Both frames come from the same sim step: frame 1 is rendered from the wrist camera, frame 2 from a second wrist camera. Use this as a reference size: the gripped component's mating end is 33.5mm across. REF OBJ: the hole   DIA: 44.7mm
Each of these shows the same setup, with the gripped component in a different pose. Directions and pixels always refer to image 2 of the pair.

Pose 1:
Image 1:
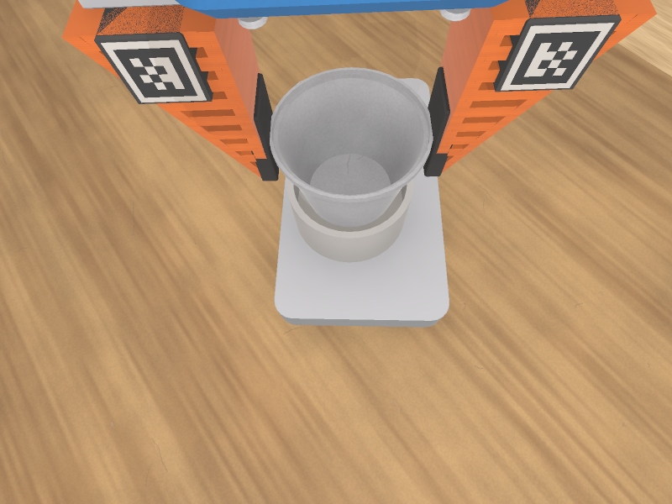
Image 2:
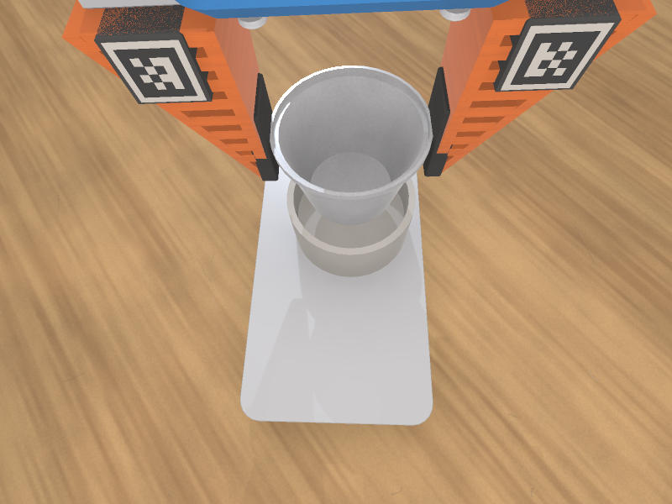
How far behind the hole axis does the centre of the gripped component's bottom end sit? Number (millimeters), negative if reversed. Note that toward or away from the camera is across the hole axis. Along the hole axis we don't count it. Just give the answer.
4

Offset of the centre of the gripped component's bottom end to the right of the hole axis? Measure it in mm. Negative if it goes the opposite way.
0

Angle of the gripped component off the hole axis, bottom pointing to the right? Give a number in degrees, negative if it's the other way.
0

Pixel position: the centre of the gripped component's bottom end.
(350, 186)

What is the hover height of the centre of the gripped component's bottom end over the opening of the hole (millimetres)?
0

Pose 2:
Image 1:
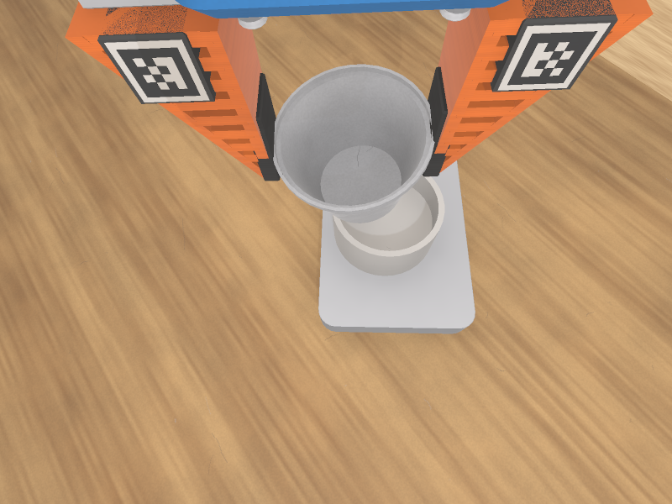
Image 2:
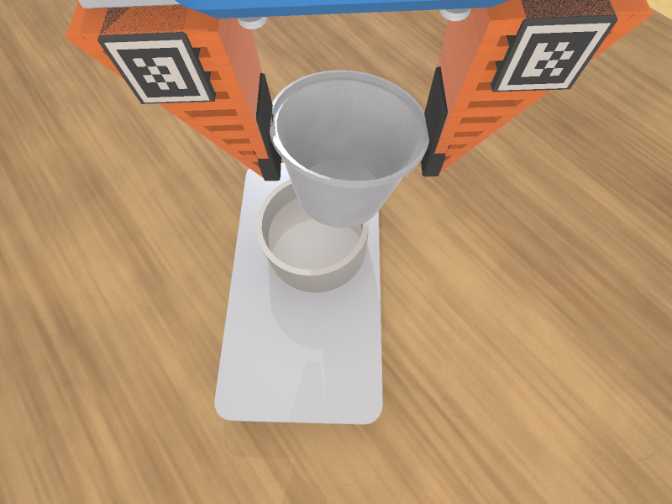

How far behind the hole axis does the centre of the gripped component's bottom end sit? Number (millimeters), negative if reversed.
0

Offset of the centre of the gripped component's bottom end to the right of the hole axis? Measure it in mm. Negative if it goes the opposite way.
13

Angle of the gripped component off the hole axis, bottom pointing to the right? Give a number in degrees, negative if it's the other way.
-8

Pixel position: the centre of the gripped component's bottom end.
(340, 191)

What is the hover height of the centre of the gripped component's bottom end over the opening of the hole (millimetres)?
21

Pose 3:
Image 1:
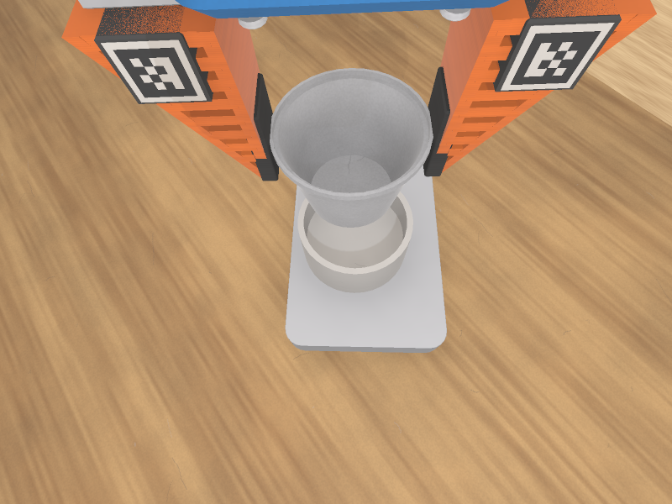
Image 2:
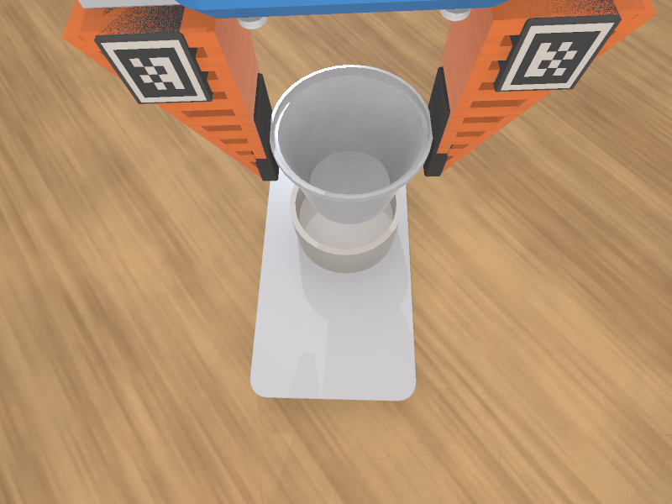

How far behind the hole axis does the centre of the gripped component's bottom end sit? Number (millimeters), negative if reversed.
-3

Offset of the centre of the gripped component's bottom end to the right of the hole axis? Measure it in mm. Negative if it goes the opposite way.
2

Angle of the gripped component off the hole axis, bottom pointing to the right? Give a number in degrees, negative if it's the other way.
0

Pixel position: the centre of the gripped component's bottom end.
(349, 185)

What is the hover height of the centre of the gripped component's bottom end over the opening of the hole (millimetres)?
19
